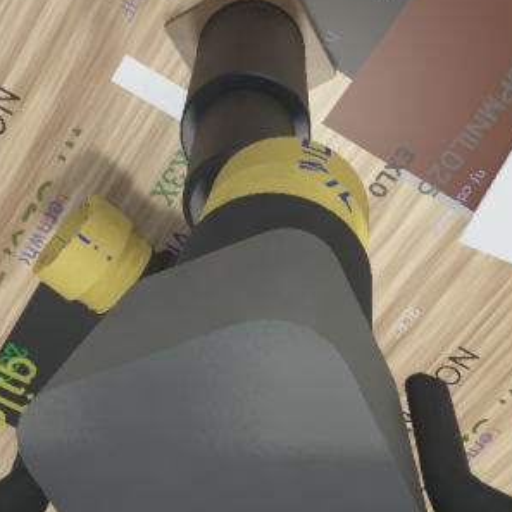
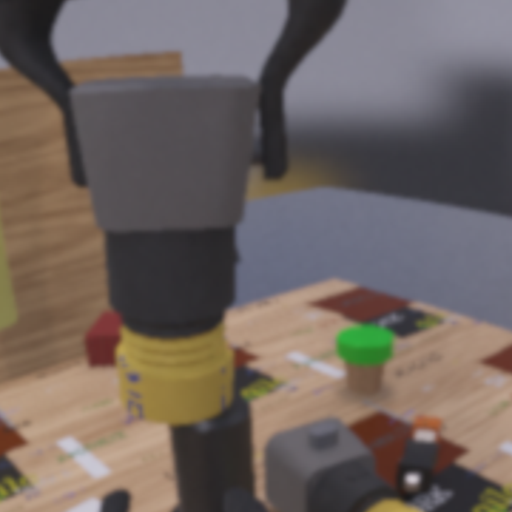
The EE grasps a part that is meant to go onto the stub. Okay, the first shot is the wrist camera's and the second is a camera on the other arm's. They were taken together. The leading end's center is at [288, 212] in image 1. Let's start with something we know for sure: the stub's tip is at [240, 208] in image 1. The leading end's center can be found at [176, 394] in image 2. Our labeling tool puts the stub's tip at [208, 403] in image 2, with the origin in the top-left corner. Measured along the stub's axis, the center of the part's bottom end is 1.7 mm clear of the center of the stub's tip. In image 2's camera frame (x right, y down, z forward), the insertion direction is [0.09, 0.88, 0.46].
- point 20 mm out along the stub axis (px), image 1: [236, 264]
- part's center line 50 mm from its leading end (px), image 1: [256, 367]
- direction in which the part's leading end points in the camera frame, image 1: [0.11, -0.46, 0.88]
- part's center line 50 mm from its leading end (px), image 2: [168, 199]
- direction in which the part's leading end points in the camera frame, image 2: [0.02, 0.85, 0.53]
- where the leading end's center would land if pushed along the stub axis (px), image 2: [176, 400]
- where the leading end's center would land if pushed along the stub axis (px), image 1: [288, 207]
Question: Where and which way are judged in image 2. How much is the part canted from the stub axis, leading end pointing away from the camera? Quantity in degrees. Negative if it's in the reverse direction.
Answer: 5
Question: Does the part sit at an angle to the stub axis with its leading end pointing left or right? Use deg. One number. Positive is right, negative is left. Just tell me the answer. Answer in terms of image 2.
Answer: -4
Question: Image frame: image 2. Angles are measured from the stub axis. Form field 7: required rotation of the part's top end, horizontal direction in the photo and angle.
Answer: Left, 4°
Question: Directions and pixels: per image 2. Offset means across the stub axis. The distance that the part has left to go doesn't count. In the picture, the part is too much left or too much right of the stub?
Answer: Too much left
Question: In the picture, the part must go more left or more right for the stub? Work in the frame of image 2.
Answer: More right
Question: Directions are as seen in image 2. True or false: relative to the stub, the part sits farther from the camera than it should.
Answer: True
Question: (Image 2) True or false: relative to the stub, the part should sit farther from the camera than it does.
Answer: False
